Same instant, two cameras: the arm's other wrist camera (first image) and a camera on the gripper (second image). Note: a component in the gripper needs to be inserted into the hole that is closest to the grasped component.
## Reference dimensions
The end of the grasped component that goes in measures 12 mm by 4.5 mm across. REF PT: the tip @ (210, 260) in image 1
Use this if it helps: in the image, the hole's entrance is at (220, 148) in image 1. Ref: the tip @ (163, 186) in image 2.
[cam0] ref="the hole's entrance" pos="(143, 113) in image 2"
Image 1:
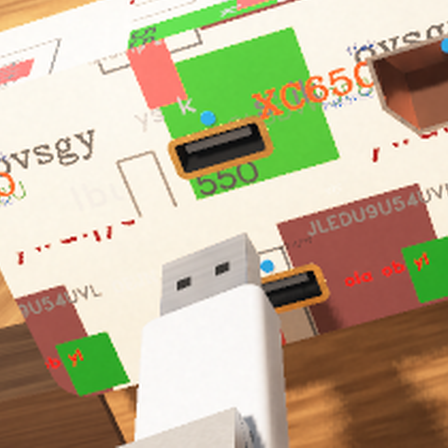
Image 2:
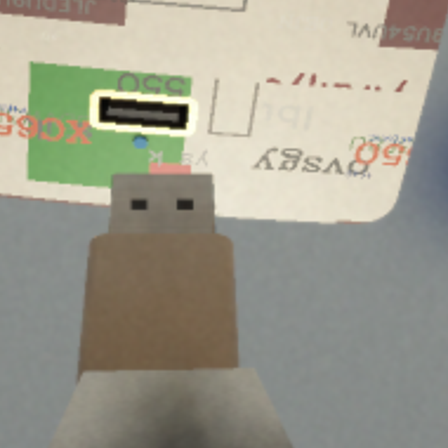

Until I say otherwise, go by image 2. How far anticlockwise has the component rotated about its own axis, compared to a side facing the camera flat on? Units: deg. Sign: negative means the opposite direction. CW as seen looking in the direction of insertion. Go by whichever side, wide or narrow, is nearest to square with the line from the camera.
2.8
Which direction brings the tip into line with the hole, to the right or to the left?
Left
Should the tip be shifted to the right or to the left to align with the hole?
Left
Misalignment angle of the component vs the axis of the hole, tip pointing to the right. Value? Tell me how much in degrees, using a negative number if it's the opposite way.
-0.2
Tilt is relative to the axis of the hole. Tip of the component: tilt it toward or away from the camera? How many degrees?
Toward, 2.9°
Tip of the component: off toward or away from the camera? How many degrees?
Away, 2.9°
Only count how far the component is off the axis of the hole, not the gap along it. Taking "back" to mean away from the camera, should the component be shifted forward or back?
back
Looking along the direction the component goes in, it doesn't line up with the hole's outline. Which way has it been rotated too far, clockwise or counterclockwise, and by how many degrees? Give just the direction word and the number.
counterclockwise 6.3
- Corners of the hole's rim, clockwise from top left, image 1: (173, 146), (256, 121), (266, 149), (185, 173)
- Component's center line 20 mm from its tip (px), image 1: (210, 371)
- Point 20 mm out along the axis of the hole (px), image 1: (218, 229)
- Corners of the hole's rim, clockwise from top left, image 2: (98, 95), (190, 103), (187, 130), (97, 122)
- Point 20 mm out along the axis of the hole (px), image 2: (137, 218)
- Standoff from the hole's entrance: 18.9 mm
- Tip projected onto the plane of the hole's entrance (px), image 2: (166, 88)
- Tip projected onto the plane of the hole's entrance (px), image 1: (213, 181)
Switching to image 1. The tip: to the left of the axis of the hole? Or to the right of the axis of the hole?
Left
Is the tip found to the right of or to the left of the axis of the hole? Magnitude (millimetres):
Left, 0.9 mm
